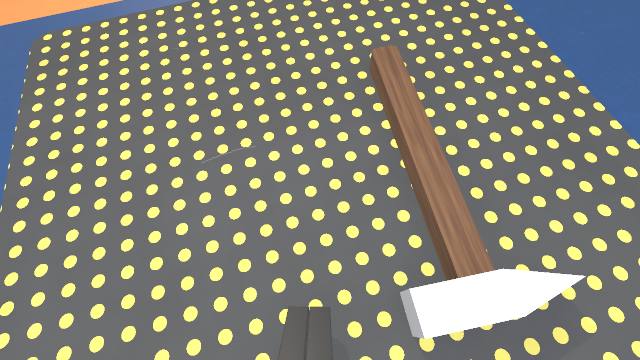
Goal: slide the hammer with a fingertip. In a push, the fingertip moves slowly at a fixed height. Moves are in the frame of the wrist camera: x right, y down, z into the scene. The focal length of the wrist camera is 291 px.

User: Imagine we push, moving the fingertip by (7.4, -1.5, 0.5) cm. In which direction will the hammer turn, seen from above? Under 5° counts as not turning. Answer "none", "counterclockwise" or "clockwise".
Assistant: none
